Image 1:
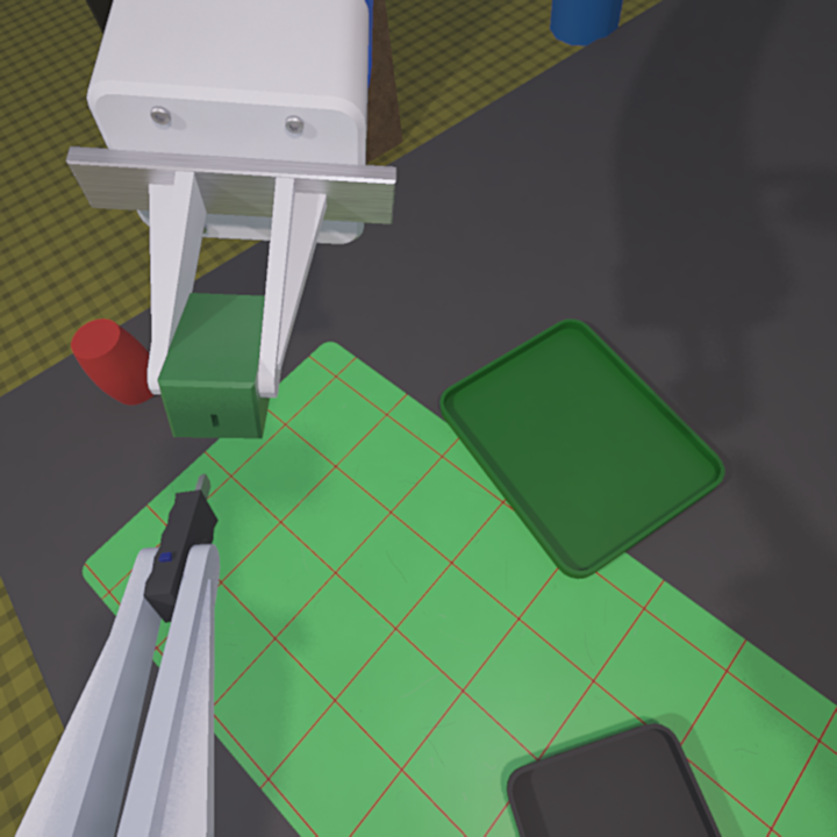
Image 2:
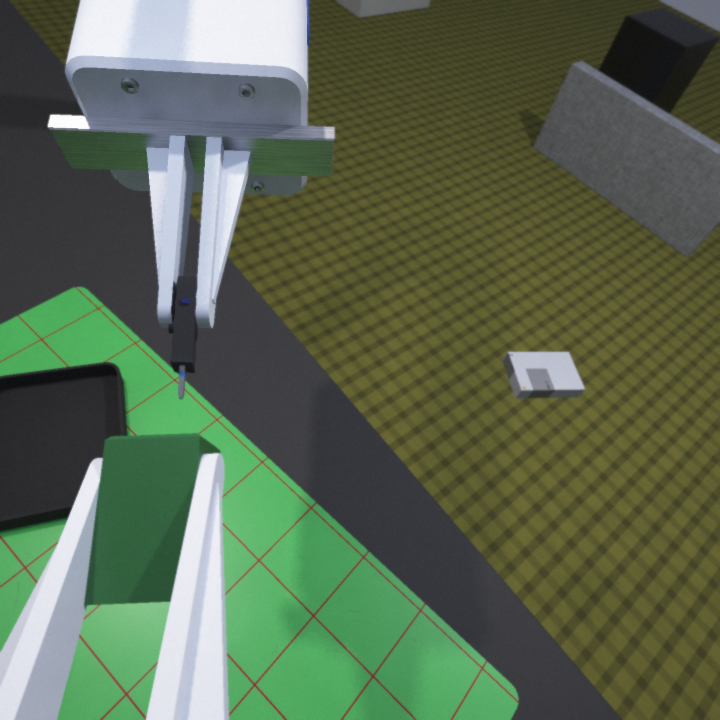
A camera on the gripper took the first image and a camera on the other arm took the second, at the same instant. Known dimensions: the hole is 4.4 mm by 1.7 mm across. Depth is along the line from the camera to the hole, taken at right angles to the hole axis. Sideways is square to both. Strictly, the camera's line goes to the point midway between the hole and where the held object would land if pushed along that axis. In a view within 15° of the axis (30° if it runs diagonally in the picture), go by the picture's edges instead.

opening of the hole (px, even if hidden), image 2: (168, 443)
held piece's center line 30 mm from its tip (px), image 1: (173, 587)
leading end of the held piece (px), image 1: (206, 477)

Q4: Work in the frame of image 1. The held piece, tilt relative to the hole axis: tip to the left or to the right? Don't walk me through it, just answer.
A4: right

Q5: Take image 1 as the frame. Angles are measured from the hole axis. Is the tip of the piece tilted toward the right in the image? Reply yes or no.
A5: yes
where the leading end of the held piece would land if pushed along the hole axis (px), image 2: (176, 447)
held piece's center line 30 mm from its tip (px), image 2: (188, 298)

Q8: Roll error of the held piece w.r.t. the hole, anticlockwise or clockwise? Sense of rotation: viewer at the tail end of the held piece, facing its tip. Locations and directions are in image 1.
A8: anticlockwise

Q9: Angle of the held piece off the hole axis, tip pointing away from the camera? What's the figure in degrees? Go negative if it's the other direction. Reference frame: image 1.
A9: 3.0
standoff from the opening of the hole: 13.7 mm
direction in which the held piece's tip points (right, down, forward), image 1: [-0.04, -0.67, 0.74]
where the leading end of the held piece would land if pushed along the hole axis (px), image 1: (216, 435)
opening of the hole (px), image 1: (215, 420)
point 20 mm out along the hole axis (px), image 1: (198, 484)

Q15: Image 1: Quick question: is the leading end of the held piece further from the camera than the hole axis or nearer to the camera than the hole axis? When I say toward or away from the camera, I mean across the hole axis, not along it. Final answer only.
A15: further
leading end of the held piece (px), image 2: (180, 398)

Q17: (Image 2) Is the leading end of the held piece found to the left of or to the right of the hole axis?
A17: right

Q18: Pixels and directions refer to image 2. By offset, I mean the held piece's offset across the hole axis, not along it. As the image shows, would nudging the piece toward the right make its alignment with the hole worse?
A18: Yes
